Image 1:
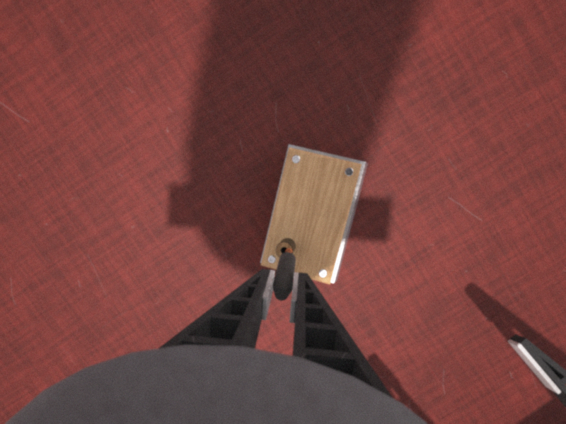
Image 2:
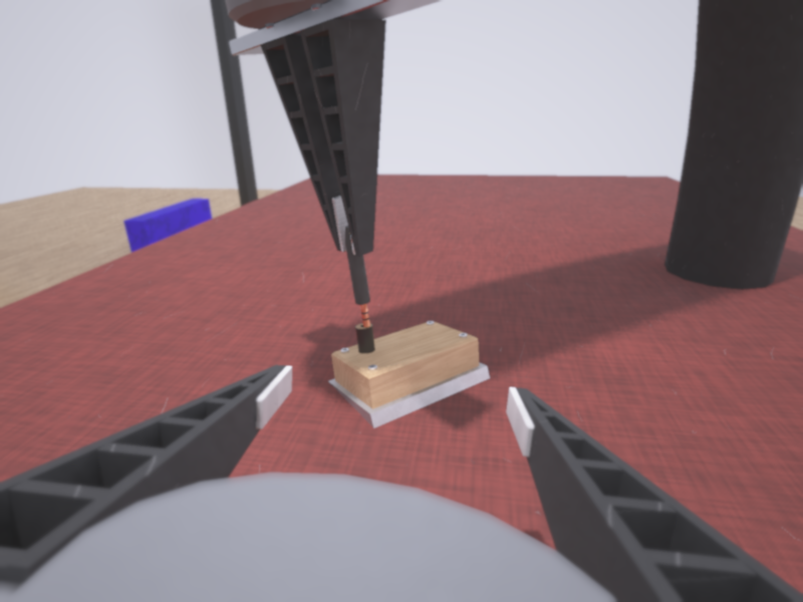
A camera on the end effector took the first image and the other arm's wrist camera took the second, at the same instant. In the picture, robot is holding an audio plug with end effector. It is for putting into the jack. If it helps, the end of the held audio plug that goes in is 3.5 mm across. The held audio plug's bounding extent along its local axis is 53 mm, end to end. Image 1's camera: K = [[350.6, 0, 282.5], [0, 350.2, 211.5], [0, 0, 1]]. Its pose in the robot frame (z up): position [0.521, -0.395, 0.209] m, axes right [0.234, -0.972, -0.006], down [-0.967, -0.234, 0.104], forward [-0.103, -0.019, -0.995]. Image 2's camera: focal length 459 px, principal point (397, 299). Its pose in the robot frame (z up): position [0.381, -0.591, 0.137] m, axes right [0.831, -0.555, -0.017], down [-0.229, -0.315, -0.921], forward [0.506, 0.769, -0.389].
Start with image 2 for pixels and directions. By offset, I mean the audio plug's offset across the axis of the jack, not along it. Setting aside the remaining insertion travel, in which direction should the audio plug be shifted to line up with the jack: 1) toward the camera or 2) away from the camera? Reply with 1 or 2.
2

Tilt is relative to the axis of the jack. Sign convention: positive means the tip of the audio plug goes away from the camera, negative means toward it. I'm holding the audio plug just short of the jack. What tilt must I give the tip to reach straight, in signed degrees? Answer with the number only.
-7

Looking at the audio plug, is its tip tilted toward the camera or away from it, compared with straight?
away

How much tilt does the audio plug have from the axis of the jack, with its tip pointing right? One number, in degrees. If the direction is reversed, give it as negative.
+2

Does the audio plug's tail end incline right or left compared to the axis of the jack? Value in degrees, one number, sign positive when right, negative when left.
-2

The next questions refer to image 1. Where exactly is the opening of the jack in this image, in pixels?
(284, 250)

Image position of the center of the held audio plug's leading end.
(289, 251)

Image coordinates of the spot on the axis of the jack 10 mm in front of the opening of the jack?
(281, 254)

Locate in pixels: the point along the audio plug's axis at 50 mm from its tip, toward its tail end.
(282, 290)

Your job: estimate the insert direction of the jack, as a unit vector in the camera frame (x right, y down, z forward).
[0.14, -0.07, 0.99]

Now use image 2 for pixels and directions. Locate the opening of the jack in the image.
(363, 325)

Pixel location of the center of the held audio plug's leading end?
(366, 326)

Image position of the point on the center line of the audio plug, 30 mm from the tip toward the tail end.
(358, 271)

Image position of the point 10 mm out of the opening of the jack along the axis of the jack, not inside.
(361, 307)

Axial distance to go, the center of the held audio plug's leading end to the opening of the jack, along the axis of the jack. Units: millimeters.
0 mm

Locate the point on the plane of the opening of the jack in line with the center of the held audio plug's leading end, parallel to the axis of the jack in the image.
(367, 326)

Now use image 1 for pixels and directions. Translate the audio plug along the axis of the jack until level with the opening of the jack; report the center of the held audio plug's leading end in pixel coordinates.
(289, 251)

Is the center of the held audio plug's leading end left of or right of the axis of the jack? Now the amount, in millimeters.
Right, 3 mm

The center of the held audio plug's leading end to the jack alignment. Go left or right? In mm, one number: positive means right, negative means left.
-3

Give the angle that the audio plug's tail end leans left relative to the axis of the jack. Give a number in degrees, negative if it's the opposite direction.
-4
